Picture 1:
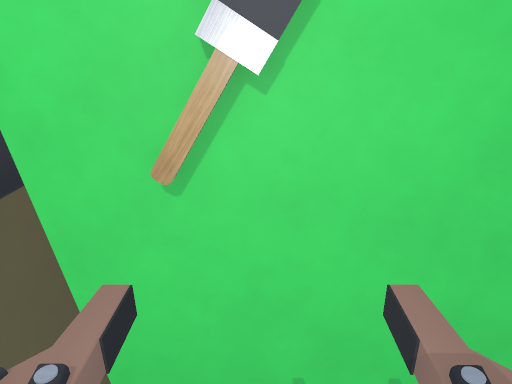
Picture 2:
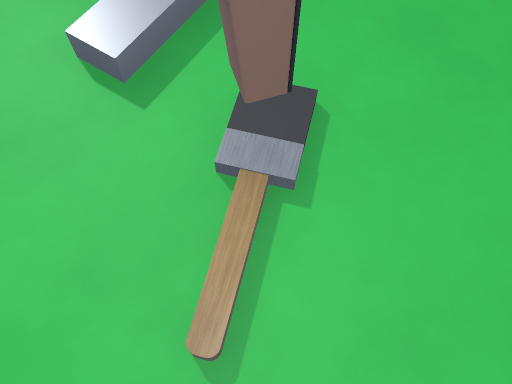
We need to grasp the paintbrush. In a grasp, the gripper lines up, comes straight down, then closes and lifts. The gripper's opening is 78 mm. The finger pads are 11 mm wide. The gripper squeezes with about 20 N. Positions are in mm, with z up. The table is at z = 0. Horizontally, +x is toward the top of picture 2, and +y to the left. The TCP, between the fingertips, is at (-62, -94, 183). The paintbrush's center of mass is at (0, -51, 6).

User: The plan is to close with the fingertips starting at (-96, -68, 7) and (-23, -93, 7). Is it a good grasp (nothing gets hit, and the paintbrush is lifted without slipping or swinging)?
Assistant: No
